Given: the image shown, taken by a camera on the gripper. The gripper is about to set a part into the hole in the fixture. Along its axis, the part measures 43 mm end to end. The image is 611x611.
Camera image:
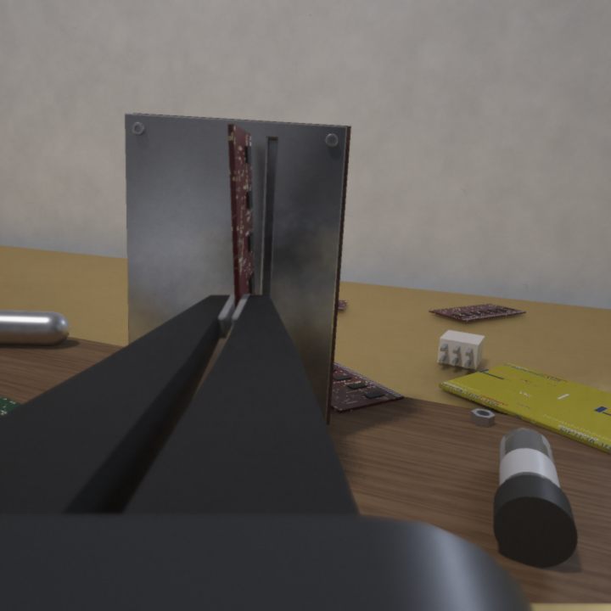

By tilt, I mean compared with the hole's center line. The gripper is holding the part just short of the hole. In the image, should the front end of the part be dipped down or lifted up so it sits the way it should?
down

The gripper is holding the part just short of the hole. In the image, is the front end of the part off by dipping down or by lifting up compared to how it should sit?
up

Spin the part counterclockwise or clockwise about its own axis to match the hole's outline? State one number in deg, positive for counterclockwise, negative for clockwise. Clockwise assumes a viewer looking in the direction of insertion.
-3

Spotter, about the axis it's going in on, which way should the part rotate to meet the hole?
Clockwise

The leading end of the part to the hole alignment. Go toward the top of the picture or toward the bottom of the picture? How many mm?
0 mm
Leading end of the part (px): (252, 274)
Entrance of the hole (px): (266, 271)
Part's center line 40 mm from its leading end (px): (238, 302)
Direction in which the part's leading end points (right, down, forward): [0.00, -0.27, 0.96]

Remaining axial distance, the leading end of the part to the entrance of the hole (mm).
Unclear from nearly end-on: about 0 to 15 mm. A side view would help.
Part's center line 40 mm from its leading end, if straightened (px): (237, 294)
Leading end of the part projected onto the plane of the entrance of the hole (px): (256, 270)
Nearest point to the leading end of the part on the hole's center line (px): (263, 275)
